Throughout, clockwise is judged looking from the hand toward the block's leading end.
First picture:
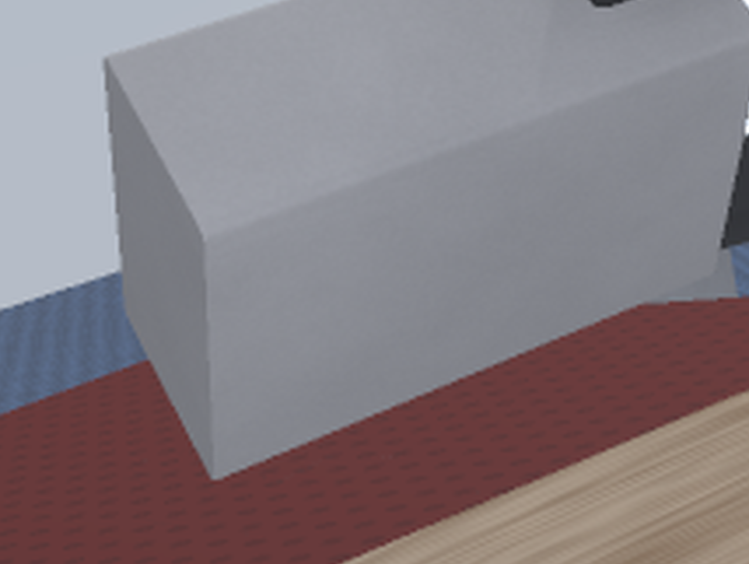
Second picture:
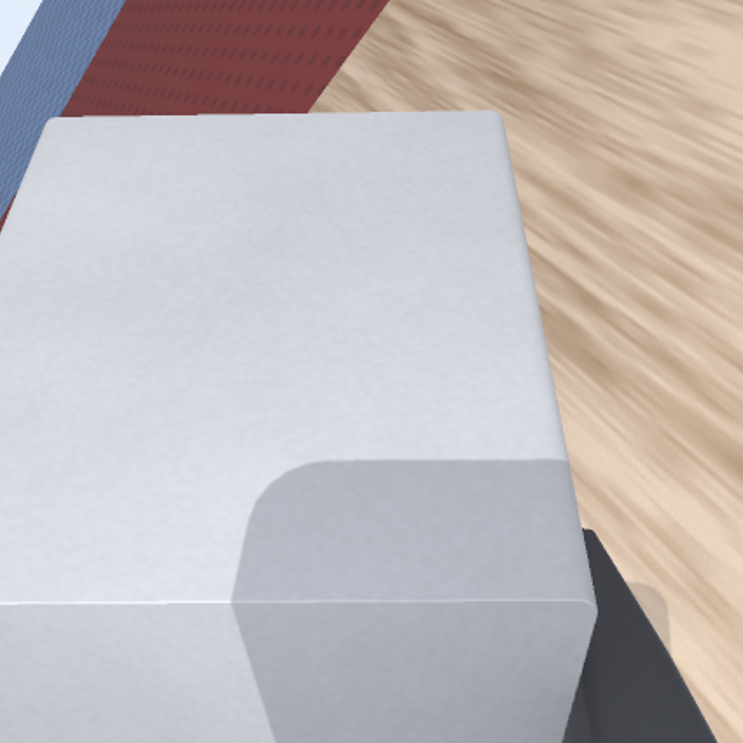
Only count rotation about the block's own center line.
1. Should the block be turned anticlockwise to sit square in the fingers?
No
